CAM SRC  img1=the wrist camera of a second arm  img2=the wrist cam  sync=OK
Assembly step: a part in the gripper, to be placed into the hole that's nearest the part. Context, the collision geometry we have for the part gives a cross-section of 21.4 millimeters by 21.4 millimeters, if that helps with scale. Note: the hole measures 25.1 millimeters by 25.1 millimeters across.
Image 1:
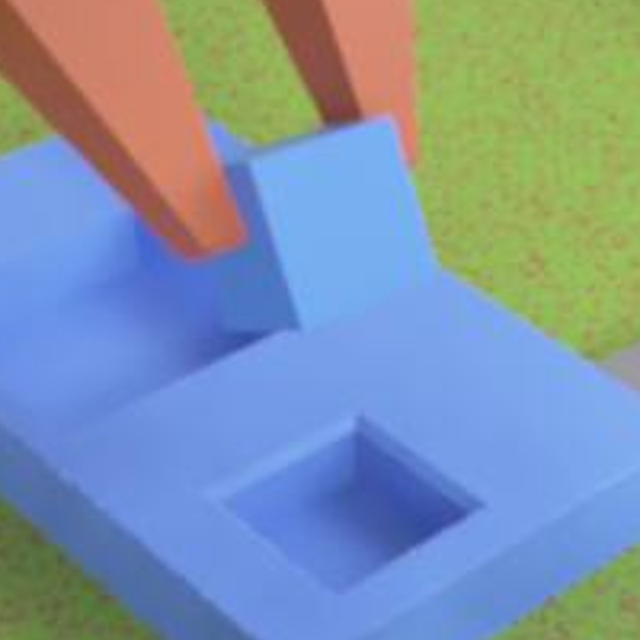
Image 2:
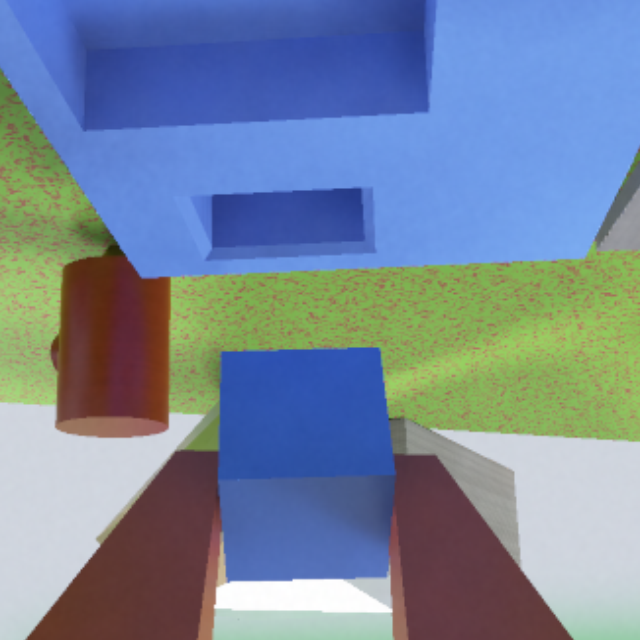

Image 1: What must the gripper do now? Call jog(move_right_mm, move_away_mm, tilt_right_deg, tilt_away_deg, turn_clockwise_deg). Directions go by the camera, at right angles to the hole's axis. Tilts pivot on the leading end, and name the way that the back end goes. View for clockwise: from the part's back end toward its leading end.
jog(1.5, -6.2, 16, -26, -5)
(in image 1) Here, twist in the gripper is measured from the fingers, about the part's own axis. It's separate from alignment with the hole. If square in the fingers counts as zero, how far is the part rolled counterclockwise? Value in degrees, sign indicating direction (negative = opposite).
0.8
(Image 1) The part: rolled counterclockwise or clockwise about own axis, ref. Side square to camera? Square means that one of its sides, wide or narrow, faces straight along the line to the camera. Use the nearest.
counterclockwise
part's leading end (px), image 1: x=331, y=304
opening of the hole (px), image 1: x=345, y=499
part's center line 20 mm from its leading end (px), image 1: x=285, y=158
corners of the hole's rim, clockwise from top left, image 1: x=217, y=493, x=355, y=420, x=472, y=505, x=334, y=586
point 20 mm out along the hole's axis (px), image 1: x=343, y=385
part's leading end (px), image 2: x=301, y=403
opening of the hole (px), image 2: x=281, y=226
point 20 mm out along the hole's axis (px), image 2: x=283, y=353
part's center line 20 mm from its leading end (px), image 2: x=306, y=519
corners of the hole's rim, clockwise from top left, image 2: x=186, y=200, x=361, y=191, x=365, y=250, x=212, y=257
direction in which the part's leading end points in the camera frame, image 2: [-0.03, -0.66, 0.75]
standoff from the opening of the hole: 29 mm
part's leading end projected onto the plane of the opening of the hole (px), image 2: x=296, y=212
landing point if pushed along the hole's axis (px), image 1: x=333, y=470
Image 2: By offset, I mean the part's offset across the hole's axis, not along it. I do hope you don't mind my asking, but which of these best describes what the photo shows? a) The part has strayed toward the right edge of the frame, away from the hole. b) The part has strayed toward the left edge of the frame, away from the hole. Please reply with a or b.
a
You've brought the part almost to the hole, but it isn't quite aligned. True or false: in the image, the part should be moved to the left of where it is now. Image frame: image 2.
True
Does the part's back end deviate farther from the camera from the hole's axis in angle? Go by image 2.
no
